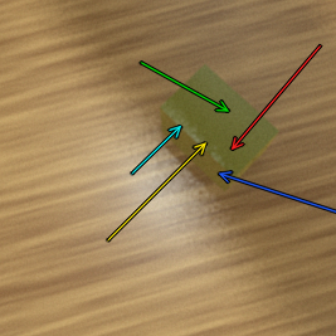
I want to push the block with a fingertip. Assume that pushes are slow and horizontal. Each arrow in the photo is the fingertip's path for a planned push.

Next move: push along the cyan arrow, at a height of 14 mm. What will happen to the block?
It slides, and turns clockwise by about 25° (seen from above).
